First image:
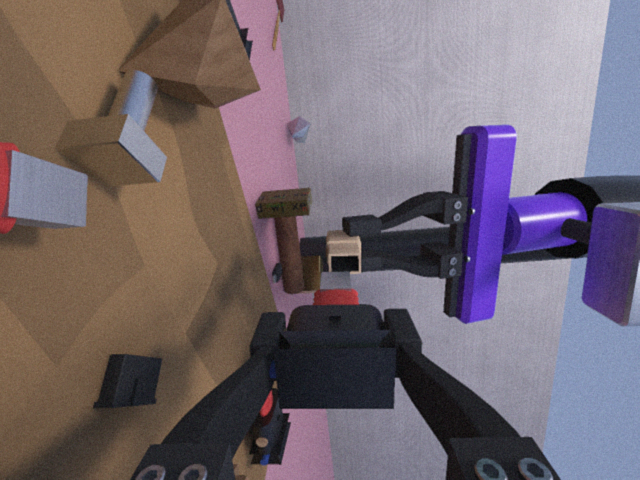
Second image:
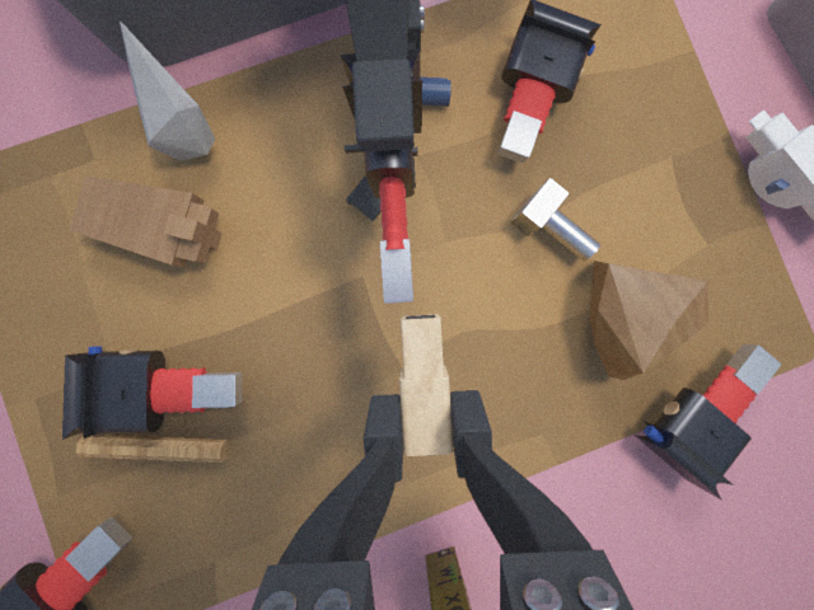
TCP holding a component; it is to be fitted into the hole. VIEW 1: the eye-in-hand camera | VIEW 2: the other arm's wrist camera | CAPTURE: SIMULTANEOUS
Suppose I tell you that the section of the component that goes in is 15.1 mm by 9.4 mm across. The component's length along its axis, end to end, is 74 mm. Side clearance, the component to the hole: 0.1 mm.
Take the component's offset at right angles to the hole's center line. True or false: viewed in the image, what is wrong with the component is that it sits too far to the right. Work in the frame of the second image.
False
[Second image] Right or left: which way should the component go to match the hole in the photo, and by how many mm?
Right, 6.7 mm
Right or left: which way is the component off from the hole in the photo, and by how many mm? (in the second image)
Left, 6.7 mm
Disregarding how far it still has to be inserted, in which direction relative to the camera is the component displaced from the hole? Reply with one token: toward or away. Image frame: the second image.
away
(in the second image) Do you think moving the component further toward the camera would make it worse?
No
